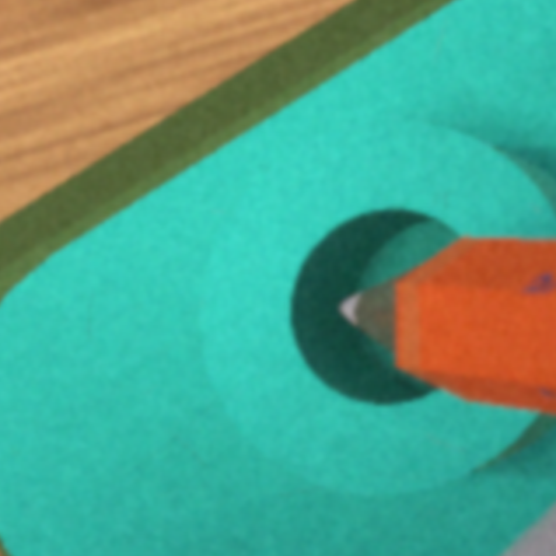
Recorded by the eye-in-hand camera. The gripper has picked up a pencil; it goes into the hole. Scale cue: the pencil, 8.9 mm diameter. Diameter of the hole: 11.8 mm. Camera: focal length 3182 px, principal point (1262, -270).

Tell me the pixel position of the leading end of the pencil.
(348, 308)

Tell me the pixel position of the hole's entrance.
(389, 306)

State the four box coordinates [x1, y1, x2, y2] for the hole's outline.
[290, 208, 487, 404]

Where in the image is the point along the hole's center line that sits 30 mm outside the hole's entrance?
(304, 306)

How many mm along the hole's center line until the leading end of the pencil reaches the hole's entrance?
Unclear from nearly end-on: about 1 to 22 mm. A side view would help.

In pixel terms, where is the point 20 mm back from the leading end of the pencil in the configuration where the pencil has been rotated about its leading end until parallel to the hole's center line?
(289, 308)

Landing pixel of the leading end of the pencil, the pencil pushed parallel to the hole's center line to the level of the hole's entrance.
(360, 308)

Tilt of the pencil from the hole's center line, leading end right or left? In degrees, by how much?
28 deg left

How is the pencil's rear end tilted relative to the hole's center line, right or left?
Right

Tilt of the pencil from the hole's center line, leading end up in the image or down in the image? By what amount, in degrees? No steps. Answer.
2 deg up

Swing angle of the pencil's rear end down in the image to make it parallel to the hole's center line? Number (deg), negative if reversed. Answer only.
-2

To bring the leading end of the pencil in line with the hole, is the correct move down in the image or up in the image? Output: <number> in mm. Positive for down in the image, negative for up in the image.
-0.1
